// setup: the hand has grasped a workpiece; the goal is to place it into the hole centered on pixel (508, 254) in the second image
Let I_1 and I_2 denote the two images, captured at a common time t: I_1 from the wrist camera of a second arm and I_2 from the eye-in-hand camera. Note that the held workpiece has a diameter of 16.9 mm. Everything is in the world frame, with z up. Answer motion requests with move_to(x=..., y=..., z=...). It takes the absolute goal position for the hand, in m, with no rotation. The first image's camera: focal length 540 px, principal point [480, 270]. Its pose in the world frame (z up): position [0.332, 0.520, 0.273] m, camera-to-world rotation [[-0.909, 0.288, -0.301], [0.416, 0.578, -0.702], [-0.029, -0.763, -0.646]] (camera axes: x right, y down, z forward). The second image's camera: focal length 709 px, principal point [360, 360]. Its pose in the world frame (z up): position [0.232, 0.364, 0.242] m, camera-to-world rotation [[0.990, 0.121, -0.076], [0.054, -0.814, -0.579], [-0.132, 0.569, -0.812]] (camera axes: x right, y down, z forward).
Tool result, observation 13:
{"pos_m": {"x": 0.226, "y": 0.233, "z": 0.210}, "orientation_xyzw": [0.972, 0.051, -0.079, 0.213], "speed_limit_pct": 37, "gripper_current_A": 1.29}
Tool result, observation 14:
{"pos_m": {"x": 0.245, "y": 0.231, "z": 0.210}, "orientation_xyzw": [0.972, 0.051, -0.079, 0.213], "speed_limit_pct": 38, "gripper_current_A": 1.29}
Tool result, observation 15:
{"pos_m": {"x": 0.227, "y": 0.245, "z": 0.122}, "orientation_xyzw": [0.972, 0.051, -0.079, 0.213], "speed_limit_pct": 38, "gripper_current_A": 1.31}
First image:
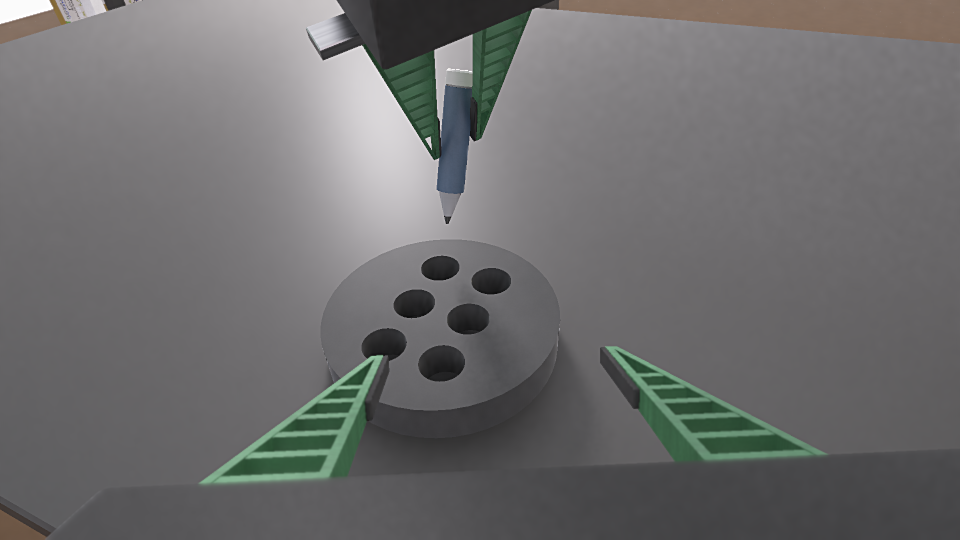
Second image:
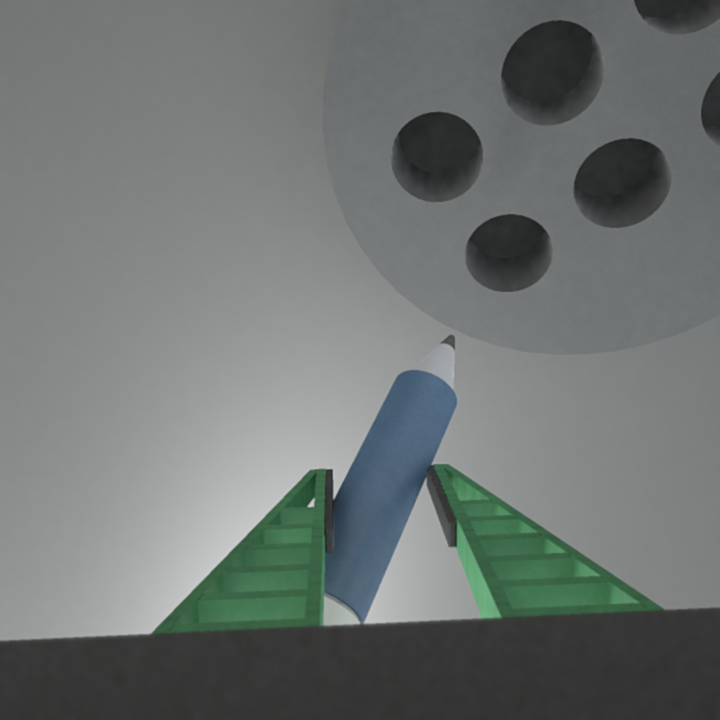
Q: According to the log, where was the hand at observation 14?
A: {"x": 0.245, "y": 0.231, "z": 0.210}
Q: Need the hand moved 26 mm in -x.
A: move_to(x=0.201, y=0.245, z=0.122)
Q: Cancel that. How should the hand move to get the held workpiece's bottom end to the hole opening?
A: move_to(x=0.240, y=0.263, z=0.104)
